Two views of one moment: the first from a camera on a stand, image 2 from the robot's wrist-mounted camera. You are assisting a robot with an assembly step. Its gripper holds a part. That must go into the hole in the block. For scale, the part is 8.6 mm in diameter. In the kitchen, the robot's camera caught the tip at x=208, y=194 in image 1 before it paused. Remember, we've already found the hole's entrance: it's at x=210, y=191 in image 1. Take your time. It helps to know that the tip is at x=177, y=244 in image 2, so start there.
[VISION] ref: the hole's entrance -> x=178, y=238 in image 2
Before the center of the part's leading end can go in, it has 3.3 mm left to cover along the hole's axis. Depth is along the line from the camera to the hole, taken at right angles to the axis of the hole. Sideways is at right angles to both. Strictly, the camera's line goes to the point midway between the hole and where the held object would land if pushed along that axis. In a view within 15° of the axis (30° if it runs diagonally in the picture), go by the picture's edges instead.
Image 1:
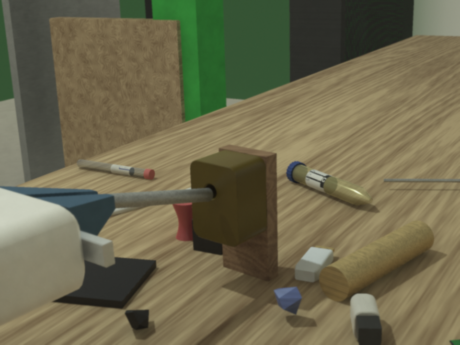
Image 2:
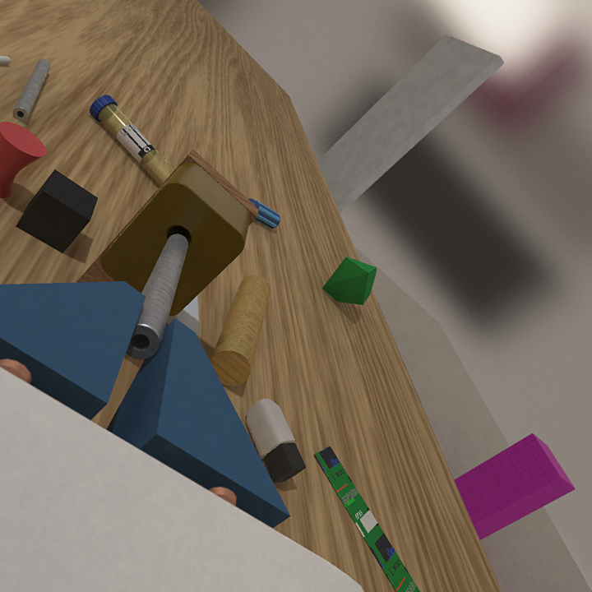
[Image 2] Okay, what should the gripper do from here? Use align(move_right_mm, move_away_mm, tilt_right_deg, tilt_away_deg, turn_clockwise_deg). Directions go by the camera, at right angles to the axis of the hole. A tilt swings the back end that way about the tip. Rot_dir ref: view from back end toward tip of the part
align(-0.9, -1.1, -1, 13, 0)
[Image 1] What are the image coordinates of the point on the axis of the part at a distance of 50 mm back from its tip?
x=150, y=198
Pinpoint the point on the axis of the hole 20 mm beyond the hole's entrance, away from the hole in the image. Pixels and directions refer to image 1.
x=189, y=200
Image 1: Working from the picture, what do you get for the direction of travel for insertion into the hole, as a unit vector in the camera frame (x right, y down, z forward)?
[0.64, -0.25, 0.73]
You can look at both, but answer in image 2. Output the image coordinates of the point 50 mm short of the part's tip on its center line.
x=164, y=279
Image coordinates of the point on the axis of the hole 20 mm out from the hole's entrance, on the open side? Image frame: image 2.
x=167, y=258
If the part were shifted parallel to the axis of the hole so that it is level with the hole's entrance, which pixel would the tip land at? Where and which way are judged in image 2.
x=179, y=241
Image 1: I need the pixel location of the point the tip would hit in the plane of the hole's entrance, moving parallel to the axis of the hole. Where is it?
x=211, y=193
